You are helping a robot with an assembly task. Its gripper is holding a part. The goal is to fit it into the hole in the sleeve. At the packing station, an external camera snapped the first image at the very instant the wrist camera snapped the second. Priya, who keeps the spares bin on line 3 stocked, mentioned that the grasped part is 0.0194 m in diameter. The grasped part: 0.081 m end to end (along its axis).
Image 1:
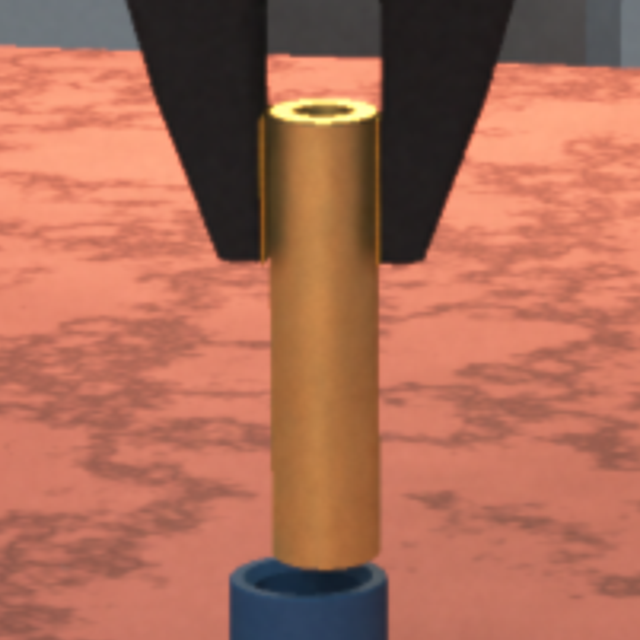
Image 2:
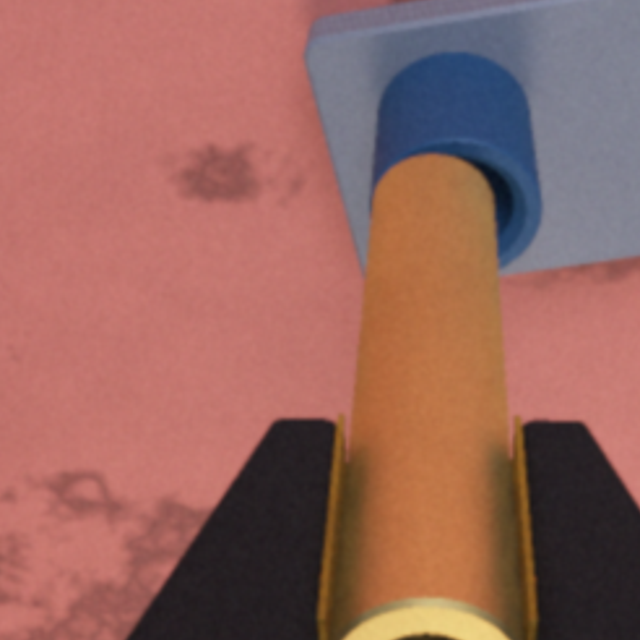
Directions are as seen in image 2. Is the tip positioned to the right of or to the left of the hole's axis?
Left

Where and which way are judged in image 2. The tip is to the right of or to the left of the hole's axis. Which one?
Left

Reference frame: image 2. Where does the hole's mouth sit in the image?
[455, 212]

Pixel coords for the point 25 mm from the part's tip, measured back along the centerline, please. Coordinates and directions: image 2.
[431, 306]

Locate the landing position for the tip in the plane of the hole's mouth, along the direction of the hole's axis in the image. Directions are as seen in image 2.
[433, 183]

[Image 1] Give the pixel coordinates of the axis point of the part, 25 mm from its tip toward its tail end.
[325, 418]

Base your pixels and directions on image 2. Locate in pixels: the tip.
[433, 207]

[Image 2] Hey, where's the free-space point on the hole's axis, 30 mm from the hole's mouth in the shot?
[458, 338]

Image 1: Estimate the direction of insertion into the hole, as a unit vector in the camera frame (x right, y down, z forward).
[-0.01, 0.98, 0.19]

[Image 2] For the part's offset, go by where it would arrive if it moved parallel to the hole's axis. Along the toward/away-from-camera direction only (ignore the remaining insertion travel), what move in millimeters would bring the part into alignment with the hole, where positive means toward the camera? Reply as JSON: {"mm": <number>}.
{"mm": -5.9}

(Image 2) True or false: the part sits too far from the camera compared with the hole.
False

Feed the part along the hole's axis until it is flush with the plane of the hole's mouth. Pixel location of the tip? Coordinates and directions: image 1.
[326, 585]

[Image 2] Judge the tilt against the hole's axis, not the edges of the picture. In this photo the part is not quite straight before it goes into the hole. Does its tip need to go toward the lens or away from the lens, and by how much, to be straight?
Toward the lens, 3°

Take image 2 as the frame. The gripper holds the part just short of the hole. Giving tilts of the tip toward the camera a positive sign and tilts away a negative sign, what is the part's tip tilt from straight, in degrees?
-3°

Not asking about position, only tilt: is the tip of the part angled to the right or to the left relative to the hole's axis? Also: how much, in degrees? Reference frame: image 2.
0 degrees

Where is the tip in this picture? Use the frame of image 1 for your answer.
[326, 551]

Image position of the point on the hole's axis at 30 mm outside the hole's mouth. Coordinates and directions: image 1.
[307, 415]

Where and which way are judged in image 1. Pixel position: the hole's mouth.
[308, 575]

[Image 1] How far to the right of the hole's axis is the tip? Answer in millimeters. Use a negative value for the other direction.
3.3

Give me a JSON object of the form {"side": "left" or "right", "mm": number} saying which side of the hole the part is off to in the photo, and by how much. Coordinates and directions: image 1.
{"side": "right", "mm": 3.3}
